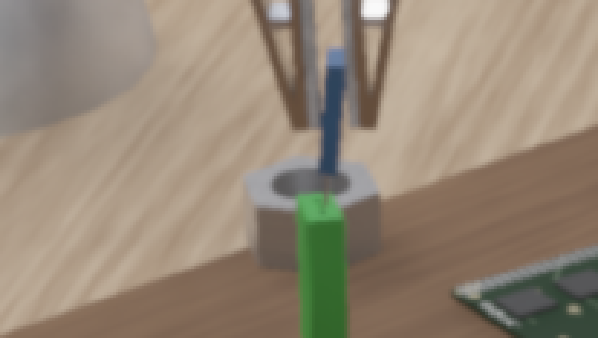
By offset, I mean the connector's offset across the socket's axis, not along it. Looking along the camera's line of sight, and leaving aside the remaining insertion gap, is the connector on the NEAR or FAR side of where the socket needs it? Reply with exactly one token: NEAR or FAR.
NEAR
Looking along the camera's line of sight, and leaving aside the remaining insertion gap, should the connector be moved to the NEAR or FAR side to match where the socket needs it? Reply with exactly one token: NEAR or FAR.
FAR
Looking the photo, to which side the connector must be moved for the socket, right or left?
Left
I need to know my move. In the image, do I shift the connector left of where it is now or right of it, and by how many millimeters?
Left of it, 1.2 mm
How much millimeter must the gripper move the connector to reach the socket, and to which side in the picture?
1.2 mm to the left
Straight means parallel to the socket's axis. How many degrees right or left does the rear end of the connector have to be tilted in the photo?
6° left.
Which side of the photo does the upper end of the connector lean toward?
The right.
